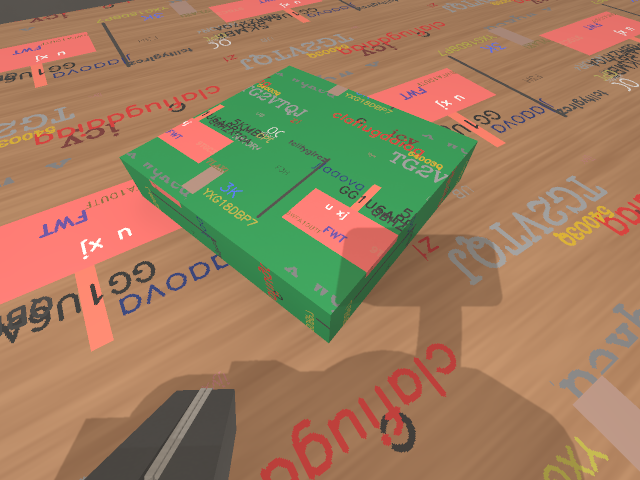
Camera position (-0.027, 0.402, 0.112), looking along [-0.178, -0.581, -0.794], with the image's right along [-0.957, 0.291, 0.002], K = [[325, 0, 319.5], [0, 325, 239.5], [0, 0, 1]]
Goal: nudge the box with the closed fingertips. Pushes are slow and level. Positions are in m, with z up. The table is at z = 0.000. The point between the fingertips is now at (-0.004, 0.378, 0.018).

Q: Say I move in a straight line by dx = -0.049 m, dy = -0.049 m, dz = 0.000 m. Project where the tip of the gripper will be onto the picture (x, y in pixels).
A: (328, 228)

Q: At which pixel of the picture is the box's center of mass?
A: (304, 169)

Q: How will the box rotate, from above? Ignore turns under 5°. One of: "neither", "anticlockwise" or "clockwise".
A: anticlockwise
